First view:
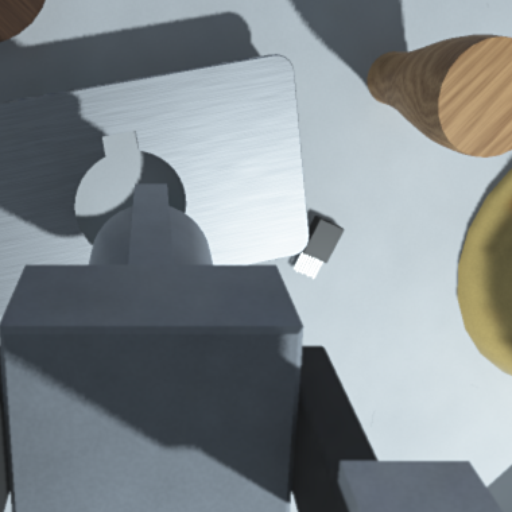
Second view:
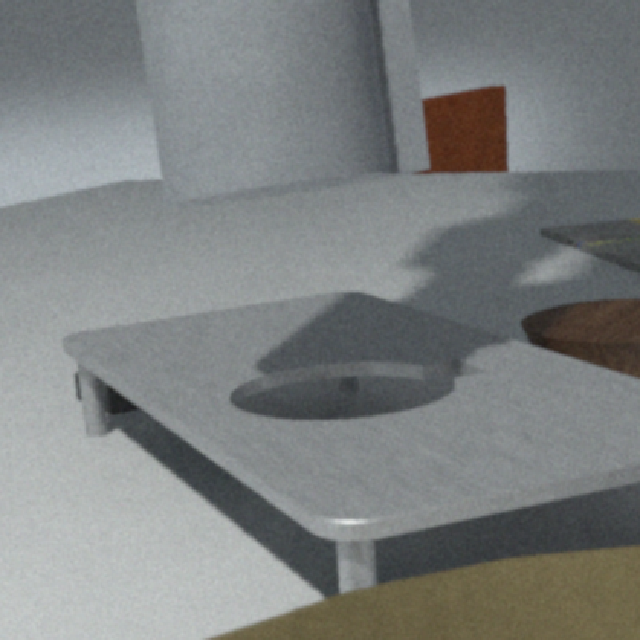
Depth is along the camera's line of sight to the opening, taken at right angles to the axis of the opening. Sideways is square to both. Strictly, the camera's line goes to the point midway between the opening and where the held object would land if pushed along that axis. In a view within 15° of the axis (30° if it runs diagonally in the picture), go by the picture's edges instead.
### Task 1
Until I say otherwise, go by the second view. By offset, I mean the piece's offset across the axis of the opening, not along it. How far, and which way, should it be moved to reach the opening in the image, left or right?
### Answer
8 mm right
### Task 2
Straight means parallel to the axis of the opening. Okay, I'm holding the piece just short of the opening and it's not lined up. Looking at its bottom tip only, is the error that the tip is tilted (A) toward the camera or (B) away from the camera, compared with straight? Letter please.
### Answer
A
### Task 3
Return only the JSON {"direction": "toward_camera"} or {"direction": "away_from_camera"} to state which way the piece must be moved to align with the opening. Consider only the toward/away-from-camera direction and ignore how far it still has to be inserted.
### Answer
{"direction": "away_from_camera"}
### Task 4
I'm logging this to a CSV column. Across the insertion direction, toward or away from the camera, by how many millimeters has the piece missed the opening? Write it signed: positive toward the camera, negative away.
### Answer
3
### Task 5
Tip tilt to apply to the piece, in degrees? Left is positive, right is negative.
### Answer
+4°
